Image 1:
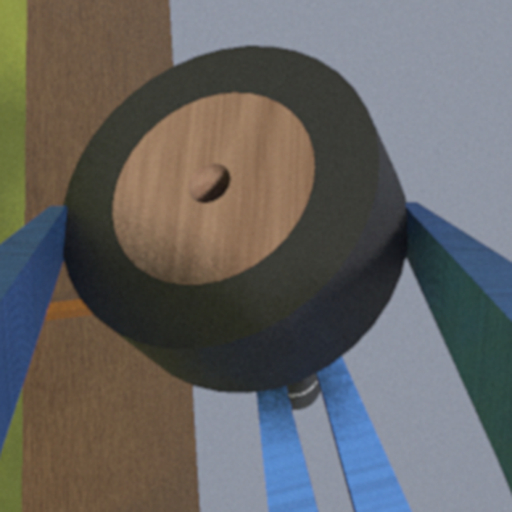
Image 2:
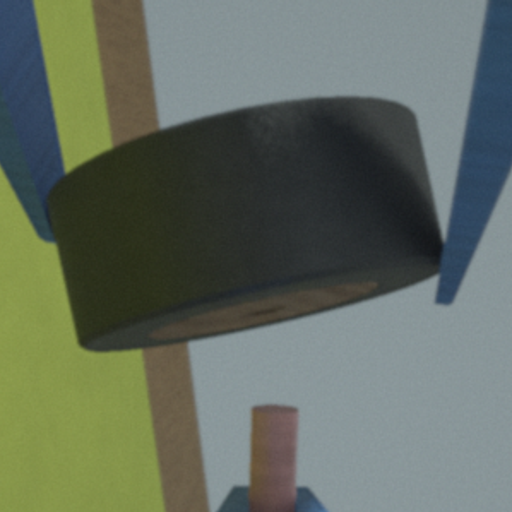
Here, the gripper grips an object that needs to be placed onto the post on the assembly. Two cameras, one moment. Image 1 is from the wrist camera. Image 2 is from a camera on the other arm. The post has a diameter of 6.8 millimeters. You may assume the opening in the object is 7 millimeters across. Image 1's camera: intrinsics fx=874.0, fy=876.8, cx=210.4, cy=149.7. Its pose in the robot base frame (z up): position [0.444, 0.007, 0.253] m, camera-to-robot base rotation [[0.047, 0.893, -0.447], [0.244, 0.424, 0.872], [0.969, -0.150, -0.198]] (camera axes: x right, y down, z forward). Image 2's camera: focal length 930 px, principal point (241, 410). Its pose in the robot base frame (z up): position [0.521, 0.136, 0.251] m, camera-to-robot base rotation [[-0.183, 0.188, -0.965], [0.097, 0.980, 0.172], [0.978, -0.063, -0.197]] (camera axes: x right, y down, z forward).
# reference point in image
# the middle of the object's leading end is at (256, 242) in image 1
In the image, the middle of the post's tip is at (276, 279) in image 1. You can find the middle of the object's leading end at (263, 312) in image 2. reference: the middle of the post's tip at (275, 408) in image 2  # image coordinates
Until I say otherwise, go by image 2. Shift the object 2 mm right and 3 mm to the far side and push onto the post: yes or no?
No. That move goes the wrong way. Swing the object's tail end 14° right and 11° to the near side, pivoting on its leading end. Move the object 2 mm right and 3 mm to the near side. Then slide it straight on.
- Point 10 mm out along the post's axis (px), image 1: (273, 261)
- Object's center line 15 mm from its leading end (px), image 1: (223, 200)
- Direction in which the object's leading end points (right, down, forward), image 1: [0.39, 0.52, 0.76]
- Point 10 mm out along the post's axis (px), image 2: (277, 338)
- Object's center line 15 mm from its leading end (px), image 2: (240, 208)
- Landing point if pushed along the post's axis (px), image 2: (260, 404)
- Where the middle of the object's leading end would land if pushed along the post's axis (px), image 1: (261, 267)
